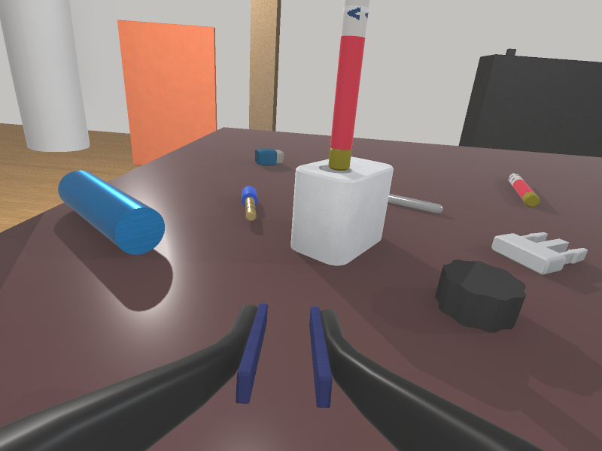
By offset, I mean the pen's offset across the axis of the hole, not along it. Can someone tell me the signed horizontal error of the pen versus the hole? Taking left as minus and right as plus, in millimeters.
+2 mm
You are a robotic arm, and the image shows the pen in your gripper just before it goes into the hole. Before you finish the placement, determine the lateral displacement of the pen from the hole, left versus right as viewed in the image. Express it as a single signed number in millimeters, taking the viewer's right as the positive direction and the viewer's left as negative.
+2 mm
